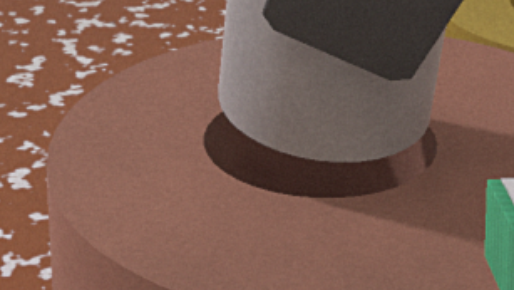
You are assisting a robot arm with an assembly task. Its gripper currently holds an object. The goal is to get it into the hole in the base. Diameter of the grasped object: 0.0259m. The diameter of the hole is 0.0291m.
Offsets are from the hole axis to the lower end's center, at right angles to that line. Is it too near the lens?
Yes
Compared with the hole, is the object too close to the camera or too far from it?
Too close
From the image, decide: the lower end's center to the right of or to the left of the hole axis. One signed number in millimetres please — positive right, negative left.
0
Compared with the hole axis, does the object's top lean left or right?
Right
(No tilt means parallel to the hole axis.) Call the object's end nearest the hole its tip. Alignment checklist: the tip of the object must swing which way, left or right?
right
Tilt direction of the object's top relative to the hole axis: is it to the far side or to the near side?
Near side
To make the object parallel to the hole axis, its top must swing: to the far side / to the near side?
Far side
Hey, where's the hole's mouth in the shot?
(319, 139)
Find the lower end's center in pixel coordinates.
(324, 100)
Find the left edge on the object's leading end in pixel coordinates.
(218, 89)
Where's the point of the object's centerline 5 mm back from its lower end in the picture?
(328, 65)
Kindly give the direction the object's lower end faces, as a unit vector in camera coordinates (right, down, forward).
[-0.08, 0.89, 0.45]
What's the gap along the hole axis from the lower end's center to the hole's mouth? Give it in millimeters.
6 mm
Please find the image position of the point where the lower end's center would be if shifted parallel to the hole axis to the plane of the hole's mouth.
(322, 147)
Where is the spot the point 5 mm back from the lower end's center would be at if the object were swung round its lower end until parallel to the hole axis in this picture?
(324, 63)
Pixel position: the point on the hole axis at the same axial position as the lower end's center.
(321, 93)
